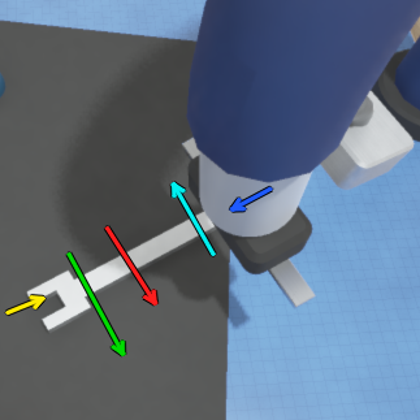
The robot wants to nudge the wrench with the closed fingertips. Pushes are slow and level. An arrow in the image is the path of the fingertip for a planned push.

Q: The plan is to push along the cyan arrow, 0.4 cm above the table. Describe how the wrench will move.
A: It slides, and turns counterclockwise by about 30° (seen from above).

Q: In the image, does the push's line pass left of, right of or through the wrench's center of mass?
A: Right of it

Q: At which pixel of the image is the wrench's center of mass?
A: (133, 261)

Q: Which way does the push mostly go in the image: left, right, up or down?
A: up

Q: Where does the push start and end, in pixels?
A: From (213, 254) to (173, 184)
